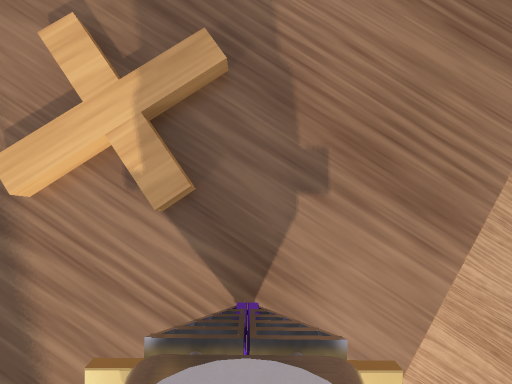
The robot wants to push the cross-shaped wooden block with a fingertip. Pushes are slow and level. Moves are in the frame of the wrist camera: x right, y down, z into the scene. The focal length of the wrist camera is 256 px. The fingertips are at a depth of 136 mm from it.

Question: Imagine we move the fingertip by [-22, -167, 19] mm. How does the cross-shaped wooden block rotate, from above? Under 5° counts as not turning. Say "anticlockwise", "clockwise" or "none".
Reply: anticlockwise

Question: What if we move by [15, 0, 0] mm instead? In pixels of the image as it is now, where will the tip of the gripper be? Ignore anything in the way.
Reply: [275, 315]

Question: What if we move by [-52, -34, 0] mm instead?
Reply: [148, 251]

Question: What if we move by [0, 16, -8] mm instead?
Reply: [246, 354]
